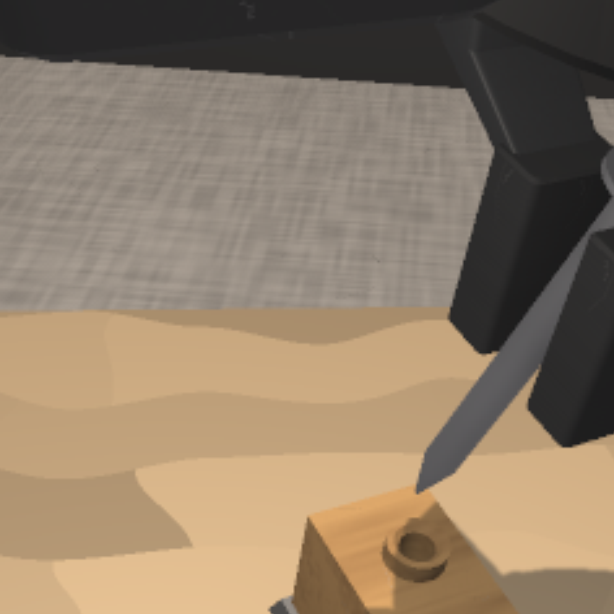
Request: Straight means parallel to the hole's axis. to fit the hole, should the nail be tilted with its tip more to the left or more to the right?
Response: right

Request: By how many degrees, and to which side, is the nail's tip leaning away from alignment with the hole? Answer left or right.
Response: 15 degrees, left

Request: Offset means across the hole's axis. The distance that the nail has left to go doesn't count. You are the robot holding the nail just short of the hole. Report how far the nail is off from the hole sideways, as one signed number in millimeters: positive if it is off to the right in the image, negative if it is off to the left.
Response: -3 mm

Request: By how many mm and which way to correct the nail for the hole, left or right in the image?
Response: 3 mm right

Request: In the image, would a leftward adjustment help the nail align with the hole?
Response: No

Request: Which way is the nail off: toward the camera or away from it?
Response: Toward the camera, 3 mm.

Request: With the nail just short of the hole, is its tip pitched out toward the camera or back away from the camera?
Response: Back away from the camera
